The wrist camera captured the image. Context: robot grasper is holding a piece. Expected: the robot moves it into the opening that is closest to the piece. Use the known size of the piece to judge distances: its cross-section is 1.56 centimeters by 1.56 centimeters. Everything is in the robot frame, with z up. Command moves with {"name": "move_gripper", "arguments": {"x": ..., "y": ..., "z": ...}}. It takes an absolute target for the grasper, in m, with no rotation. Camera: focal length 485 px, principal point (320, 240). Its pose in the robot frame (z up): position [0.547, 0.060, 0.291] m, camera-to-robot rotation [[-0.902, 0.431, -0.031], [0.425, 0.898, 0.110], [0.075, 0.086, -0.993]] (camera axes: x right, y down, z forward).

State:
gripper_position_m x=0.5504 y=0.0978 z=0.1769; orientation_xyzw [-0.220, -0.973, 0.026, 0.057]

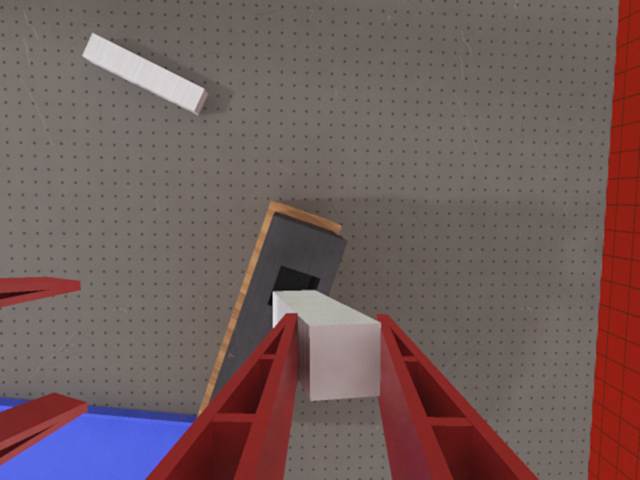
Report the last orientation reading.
[-0.220, -0.973, 0.026, 0.057]
